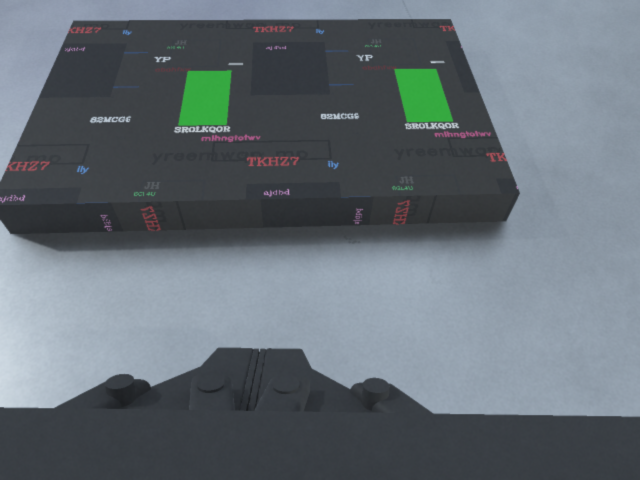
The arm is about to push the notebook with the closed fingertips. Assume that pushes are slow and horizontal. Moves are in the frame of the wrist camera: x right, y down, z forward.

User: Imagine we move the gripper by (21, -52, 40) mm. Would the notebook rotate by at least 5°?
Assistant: Yes
